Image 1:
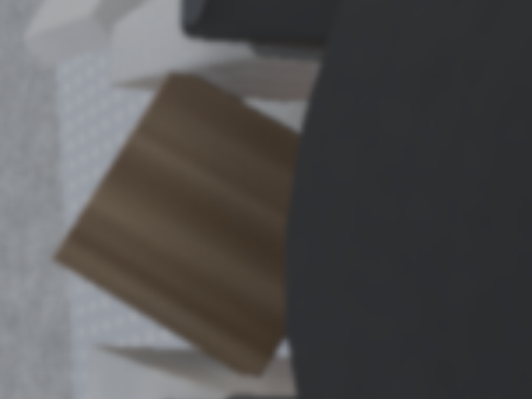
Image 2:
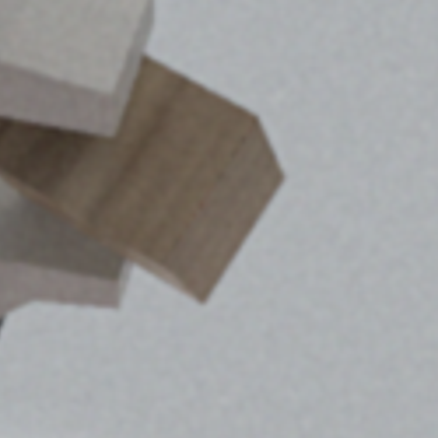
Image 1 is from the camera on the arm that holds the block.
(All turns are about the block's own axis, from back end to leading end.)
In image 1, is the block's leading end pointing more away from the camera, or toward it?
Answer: away
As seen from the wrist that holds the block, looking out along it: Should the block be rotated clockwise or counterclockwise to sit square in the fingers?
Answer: counterclockwise
